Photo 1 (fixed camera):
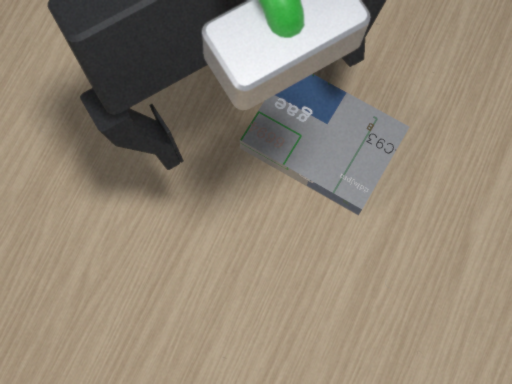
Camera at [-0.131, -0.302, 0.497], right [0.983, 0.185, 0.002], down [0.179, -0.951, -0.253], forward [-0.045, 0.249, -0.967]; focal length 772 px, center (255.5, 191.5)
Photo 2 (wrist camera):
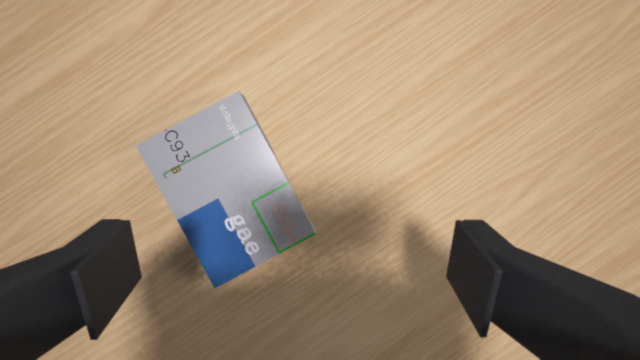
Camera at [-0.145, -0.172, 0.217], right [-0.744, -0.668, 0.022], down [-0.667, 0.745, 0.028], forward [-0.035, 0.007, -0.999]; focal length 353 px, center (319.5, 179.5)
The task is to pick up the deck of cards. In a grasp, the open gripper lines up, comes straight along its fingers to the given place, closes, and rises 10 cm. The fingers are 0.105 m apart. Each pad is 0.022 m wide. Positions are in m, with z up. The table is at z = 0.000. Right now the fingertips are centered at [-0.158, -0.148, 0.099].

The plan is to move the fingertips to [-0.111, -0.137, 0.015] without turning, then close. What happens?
It slips out of the fingers as they lift.

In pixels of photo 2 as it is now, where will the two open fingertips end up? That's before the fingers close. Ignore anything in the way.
[132, 175] and [319, 176]
